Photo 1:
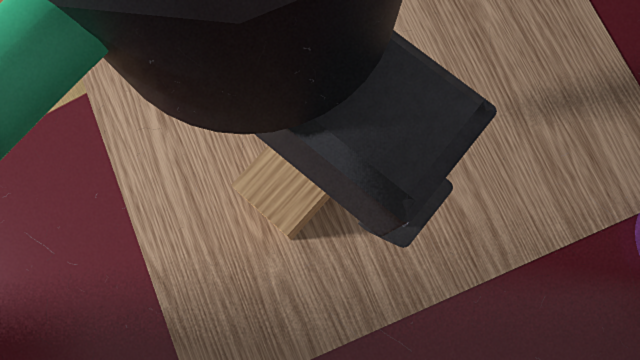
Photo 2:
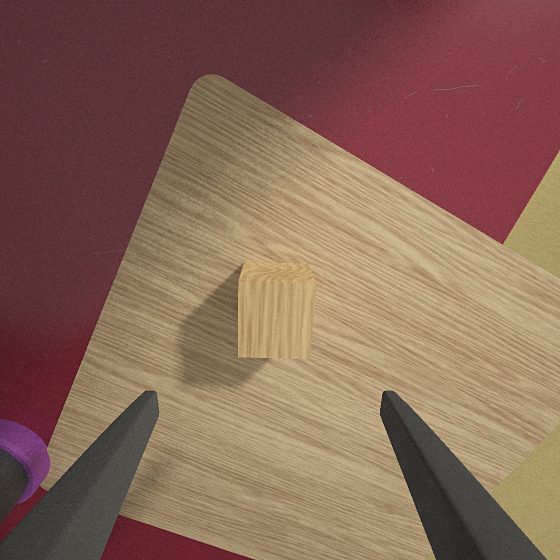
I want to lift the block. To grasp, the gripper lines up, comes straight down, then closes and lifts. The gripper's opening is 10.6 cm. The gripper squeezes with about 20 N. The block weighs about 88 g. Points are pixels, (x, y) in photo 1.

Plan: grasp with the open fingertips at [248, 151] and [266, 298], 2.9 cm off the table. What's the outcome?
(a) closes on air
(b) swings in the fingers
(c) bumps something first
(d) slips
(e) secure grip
d
